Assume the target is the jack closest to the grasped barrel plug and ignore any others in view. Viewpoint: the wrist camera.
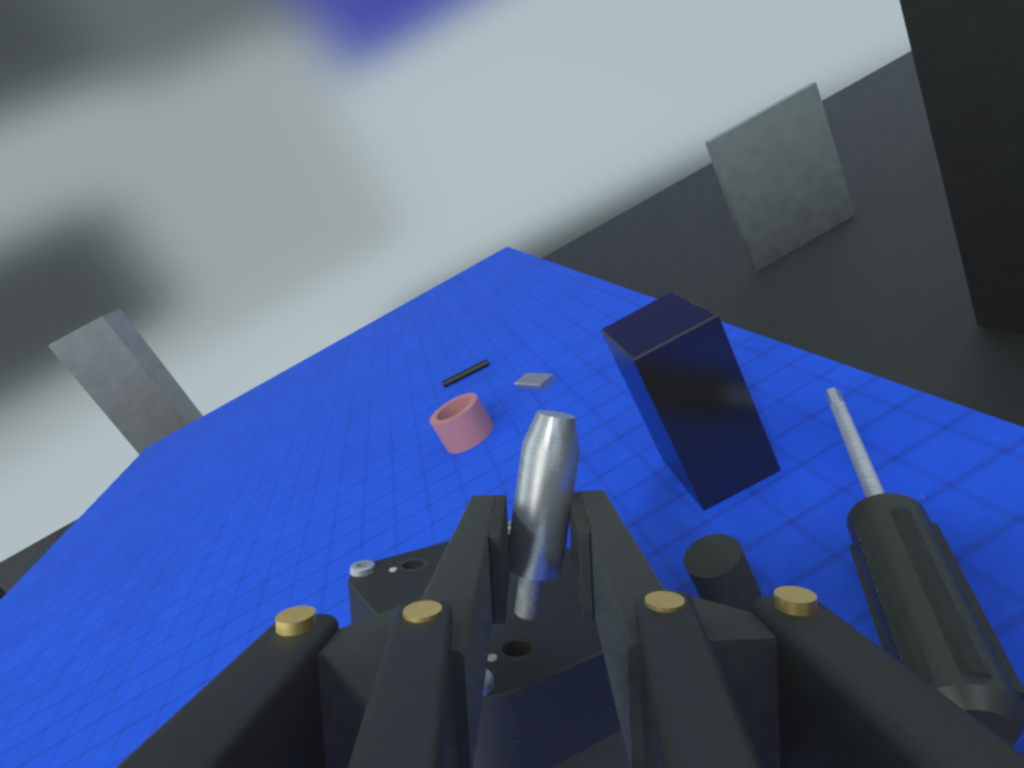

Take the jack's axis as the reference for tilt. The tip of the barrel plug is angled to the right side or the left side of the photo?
It is angled to the left side.

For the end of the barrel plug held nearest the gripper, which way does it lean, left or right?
right

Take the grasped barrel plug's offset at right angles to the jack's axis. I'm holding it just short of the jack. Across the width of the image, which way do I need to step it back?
To the left.

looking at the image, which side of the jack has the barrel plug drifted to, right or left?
right

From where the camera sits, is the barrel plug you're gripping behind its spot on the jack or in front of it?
Behind

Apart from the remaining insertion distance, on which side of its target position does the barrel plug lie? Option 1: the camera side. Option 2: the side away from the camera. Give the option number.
2

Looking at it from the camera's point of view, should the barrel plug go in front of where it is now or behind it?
front
